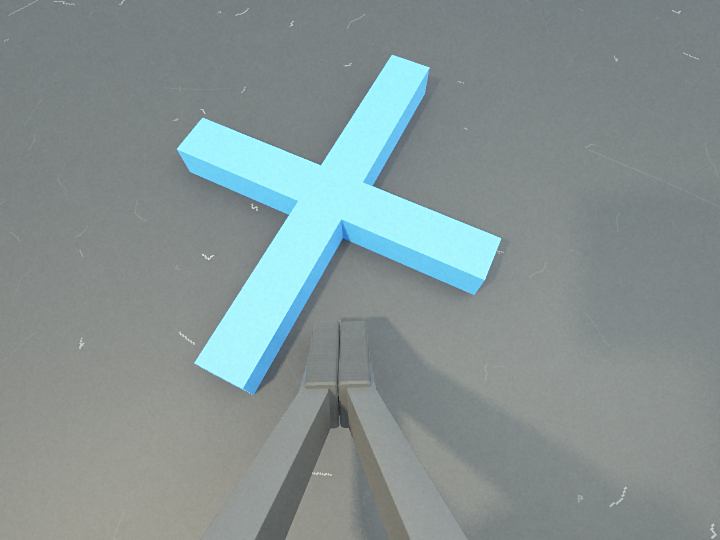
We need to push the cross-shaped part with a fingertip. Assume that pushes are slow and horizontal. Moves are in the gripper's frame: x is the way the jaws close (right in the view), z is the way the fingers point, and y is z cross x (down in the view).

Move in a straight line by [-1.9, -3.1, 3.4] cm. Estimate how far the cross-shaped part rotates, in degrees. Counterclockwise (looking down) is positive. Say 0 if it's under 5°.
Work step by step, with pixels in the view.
The push goes from [340, 341] to [284, 213].
In the view, it goes mostly up.
The center of mass is at [332, 202].
The push's line passes left of the center of mass.
Pushing up, left of the center of mass, turns it clockwise.
Answer: -24

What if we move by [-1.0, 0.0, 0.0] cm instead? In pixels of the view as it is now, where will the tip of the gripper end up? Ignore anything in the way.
[308, 342]

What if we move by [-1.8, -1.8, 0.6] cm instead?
[280, 279]

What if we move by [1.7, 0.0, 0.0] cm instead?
[395, 339]
